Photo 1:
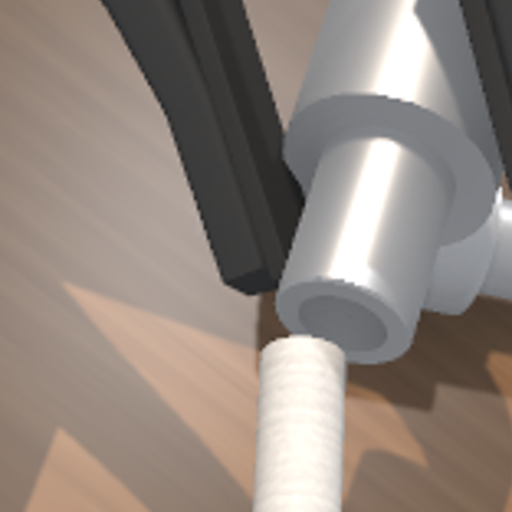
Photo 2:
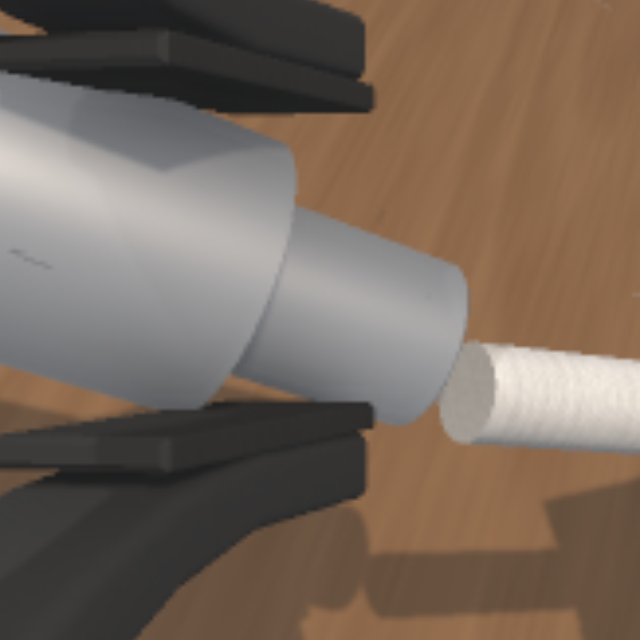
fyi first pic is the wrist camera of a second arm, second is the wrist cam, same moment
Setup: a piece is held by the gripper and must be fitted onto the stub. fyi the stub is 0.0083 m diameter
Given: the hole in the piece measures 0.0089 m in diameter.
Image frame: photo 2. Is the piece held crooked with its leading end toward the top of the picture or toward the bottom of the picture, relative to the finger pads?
Down
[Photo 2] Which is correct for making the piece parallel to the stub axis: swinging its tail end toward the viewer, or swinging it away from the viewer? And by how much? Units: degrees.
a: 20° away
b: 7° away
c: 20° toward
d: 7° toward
d
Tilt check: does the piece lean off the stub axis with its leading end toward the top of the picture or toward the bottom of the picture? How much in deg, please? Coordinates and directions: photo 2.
Down, 12°
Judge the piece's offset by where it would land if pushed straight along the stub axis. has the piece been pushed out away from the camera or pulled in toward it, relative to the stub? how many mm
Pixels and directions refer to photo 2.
pushed out away from the camera, 1 mm
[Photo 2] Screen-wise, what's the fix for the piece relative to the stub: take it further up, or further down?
Take it further down on the screen.
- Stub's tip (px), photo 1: (303, 359)
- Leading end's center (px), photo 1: (342, 324)
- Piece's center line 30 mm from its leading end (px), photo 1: (422, 66)
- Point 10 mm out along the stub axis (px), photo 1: (307, 265)
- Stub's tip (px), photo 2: (466, 392)
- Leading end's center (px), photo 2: (425, 345)
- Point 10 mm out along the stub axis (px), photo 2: (356, 382)
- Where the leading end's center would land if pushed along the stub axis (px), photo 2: (462, 349)
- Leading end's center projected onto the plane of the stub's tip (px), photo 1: (341, 358)
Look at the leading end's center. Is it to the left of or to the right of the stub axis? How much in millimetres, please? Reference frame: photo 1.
Right, 4 mm
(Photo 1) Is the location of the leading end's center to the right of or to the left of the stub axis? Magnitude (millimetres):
Right, 4 mm
